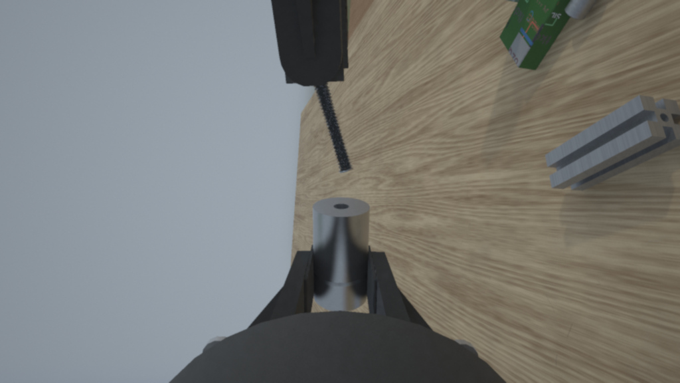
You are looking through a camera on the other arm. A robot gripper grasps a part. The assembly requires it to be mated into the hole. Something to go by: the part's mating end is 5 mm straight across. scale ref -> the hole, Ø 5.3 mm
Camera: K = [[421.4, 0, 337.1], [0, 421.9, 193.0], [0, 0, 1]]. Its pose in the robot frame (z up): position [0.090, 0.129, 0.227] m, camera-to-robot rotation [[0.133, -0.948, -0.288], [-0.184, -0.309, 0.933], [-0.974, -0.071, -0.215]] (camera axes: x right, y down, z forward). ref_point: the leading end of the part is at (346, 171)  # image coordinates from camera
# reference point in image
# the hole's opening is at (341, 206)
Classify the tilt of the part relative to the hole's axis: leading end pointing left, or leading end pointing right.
Right

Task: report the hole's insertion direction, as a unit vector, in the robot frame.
[-0.99, 0.00, -0.13]

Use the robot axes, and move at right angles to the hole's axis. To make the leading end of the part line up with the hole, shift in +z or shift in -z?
+z

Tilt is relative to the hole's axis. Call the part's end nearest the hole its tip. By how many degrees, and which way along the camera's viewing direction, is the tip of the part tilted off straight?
10.3° toward the camera

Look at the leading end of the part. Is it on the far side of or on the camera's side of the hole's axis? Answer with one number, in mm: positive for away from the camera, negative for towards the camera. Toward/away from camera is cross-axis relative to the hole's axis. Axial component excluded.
-1

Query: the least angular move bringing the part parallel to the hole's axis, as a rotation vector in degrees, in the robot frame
[2, 15, -13]
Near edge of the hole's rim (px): (341, 209)
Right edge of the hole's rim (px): (349, 206)
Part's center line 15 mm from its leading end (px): (333, 126)
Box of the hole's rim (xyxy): [333, 203, 349, 209]
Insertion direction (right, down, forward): [-0.01, 0.95, 0.31]
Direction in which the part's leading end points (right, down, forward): [0.29, 0.95, 0.13]
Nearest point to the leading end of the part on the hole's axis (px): (341, 170)
